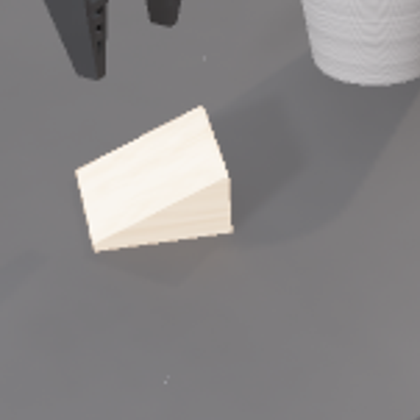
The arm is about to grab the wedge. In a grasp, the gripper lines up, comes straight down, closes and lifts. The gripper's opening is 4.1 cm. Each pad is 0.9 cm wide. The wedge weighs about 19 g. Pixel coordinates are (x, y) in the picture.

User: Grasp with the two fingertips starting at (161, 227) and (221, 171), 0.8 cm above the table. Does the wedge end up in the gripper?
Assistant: No.
